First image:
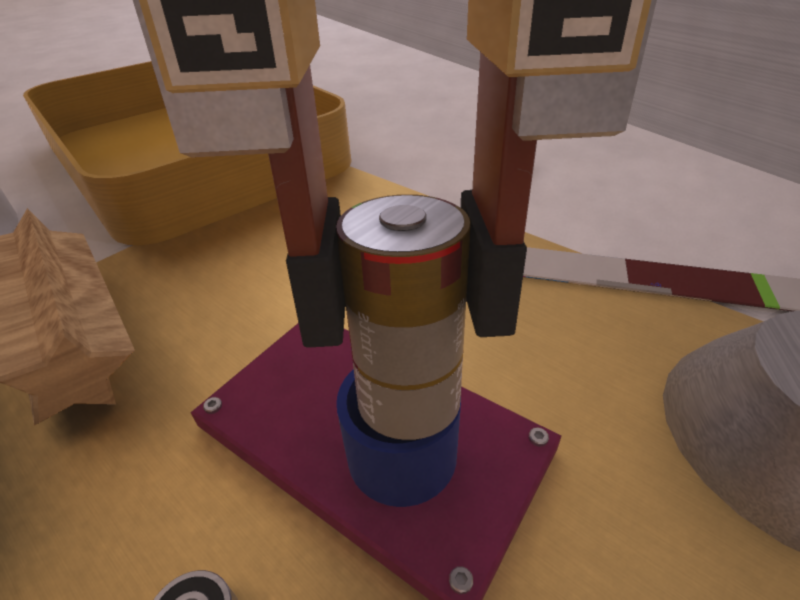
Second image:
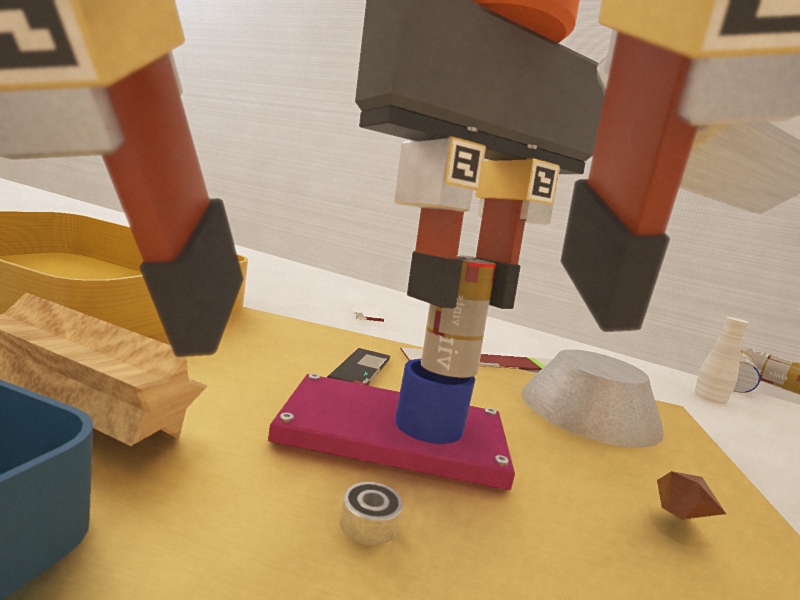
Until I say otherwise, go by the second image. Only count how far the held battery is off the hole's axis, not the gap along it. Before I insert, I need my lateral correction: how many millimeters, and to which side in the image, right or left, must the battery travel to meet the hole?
3.7 mm, left
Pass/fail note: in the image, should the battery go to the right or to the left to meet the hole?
To the left
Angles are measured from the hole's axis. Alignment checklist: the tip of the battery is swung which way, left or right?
right
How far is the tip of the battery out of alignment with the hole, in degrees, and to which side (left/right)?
2.9 degrees, right
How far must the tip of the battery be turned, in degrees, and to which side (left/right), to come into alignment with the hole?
2.9 degrees, left
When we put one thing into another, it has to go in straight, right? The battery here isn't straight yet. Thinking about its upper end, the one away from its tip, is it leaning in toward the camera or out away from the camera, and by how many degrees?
Out away from the camera, 3.9 degrees.
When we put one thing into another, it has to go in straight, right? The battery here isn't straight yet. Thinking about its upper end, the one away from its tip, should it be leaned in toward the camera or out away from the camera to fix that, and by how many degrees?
In toward the camera, 3.9 degrees.
